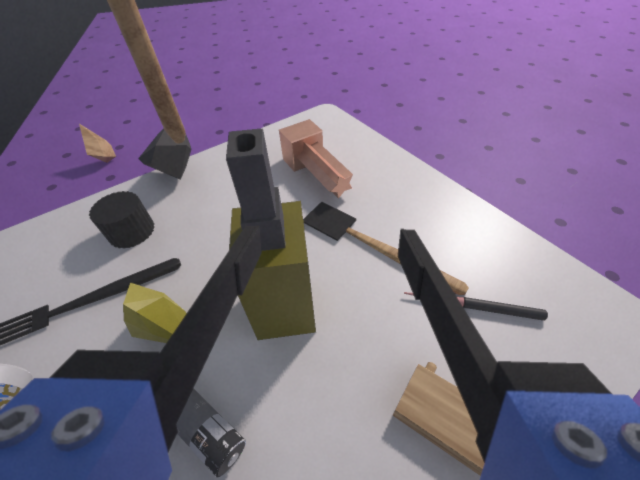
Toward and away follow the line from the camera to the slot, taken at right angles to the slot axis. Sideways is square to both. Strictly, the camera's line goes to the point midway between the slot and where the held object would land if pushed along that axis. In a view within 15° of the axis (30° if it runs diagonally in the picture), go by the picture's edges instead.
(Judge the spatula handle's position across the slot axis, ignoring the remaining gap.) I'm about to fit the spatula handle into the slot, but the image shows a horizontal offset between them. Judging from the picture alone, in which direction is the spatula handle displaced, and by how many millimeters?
Left, 25.0 mm.

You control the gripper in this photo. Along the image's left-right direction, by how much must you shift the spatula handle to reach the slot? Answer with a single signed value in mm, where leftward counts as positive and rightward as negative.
-25.0 mm

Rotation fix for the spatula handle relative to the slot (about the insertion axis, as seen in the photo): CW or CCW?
CW

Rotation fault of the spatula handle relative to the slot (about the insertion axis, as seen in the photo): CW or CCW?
CCW

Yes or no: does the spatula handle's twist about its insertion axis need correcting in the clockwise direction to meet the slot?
Yes
